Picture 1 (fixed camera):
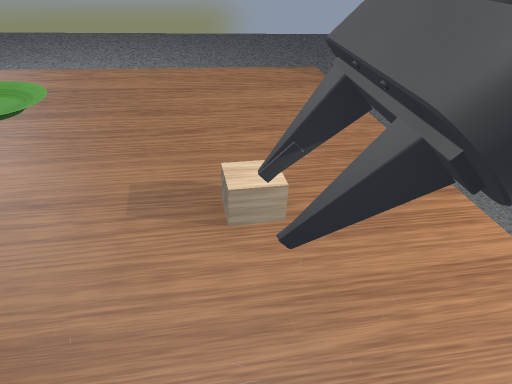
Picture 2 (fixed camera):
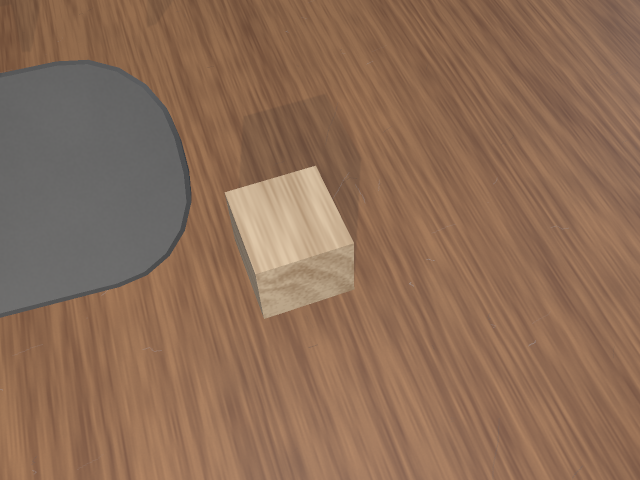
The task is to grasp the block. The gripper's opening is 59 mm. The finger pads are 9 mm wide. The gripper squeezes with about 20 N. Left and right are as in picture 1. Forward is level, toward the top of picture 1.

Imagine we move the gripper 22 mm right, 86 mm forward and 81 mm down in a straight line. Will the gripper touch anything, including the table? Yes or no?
Yes
